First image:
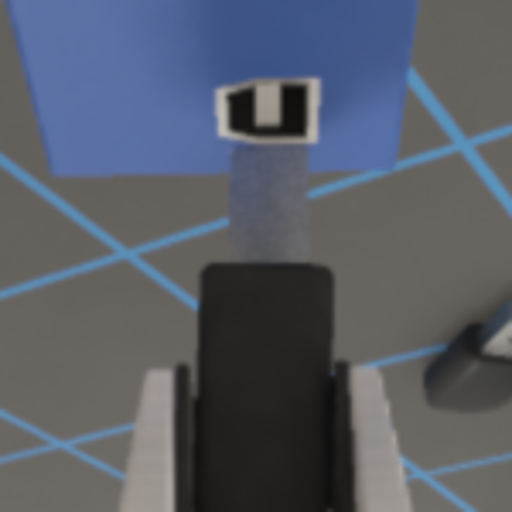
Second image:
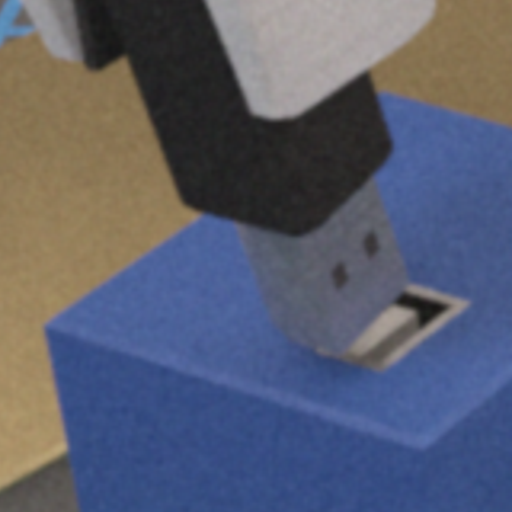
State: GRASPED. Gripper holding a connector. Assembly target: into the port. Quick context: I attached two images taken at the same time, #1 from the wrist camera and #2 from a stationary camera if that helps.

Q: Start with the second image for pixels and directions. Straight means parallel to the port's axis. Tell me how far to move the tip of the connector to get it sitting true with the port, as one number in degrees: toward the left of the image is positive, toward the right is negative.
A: 8°
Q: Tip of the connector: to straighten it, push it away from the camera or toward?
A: Toward
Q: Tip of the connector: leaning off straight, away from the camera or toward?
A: Away
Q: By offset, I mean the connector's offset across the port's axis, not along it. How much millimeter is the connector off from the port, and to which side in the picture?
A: 3 mm to the left
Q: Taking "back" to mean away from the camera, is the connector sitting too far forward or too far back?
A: too far forward
